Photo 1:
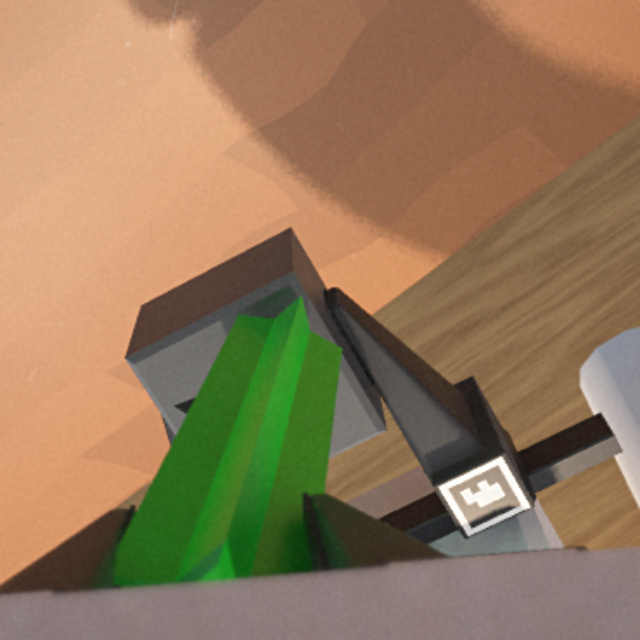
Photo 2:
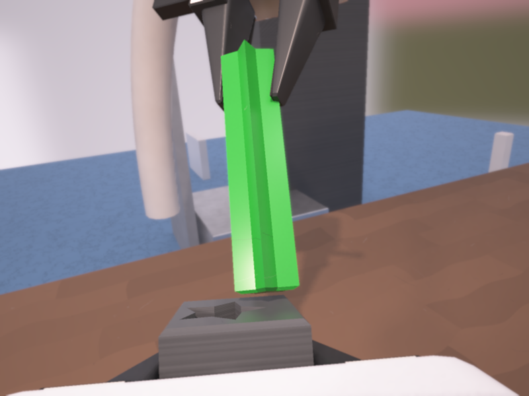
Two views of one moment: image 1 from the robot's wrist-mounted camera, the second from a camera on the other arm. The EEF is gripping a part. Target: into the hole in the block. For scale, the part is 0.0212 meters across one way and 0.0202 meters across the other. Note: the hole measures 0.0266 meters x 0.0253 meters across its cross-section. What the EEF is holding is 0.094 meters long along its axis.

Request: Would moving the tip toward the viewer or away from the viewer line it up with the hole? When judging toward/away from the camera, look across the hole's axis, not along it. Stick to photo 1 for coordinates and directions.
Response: away
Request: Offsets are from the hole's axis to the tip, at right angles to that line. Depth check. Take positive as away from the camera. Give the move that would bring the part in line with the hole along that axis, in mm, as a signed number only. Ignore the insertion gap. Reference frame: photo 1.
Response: +16.6
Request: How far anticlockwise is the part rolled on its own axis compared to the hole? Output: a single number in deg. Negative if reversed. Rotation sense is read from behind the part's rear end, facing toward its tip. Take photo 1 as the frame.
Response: -27
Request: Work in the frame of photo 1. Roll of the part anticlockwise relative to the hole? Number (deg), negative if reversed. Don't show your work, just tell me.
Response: -27
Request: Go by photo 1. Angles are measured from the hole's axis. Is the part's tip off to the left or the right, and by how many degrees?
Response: The right, 6°
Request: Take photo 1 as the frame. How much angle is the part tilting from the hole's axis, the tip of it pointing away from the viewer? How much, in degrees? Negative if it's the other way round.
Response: +10
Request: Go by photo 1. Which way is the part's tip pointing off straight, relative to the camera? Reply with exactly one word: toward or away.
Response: away
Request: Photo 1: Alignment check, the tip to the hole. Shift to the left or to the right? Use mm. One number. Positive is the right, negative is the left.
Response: -8.4
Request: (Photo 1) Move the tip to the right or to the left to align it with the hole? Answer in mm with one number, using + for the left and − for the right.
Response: +8.4
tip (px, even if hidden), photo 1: (285, 346)
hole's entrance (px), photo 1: (242, 413)
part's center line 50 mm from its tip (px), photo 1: (251, 455)
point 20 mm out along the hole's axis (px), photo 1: (238, 472)
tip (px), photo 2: (268, 292)
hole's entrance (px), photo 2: (220, 310)
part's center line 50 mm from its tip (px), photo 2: (256, 155)
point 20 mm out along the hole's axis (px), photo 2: (218, 244)
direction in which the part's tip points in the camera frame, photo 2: [0.08, 0.95, -0.29]
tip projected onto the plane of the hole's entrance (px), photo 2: (268, 301)
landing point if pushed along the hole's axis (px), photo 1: (285, 339)
